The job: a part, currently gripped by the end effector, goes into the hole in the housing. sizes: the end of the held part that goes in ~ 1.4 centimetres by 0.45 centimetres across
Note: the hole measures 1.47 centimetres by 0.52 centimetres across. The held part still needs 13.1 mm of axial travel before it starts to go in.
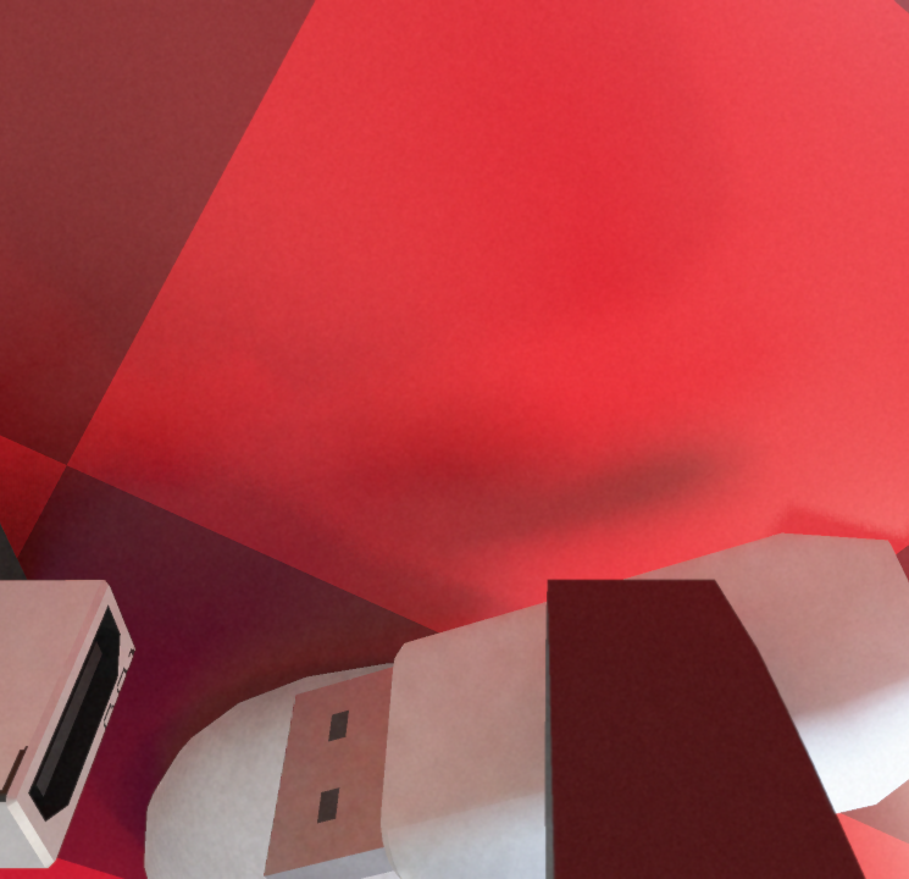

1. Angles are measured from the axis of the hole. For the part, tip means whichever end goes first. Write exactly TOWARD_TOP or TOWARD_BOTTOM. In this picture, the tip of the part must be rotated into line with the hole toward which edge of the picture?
TOWARD_TOP
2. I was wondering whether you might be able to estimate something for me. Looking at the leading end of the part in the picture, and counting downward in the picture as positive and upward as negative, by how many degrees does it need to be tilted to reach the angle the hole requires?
-13°
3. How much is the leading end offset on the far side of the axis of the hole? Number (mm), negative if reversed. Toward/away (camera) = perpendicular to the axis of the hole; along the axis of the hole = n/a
+5.6
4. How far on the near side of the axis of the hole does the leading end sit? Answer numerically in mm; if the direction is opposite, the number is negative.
-5.6
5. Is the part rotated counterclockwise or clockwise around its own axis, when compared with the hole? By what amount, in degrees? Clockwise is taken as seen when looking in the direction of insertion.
clockwise, 1°
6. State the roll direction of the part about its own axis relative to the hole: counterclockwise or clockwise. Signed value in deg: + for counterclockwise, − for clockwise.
-1
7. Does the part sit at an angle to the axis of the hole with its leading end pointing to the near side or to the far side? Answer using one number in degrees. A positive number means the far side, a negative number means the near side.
+16
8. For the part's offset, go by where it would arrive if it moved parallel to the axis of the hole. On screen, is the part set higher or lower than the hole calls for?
lower
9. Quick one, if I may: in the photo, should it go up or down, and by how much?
Up, 5.3 mm
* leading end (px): [294, 796]
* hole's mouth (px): [83, 714]
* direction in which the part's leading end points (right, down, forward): [-0.92, 0.31, 0.22]
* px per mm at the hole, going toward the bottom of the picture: 15.7
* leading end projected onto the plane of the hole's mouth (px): [108, 796]
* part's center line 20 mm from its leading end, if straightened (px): [582, 796]
